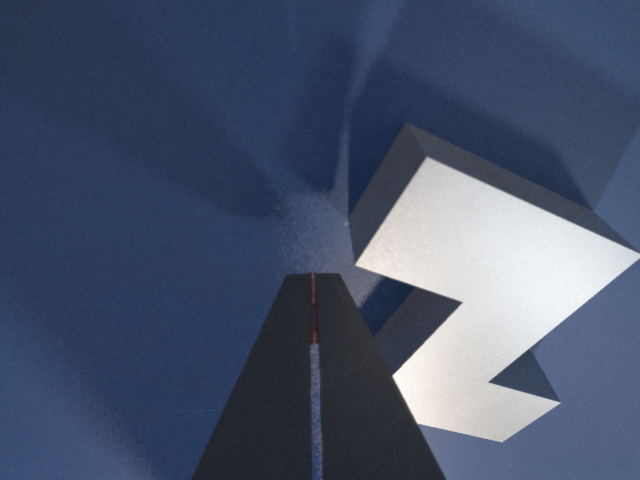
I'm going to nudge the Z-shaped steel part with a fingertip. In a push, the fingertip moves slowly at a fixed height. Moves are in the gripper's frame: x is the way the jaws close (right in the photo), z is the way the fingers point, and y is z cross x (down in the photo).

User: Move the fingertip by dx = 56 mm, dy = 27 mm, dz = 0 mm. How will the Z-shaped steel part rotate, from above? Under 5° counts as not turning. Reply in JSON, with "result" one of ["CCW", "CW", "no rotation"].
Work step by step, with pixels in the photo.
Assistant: The push goes from (313, 279) to (506, 343).
In the photo, it goes mostly right.
The center of mass is at (465, 320). Projected to the push's height, it's at (469, 330).
The push's line passes through the center of mass.
Pushing right, through the center of mass, slides it with almost no turn.
Answer: {"result": "no rotation"}
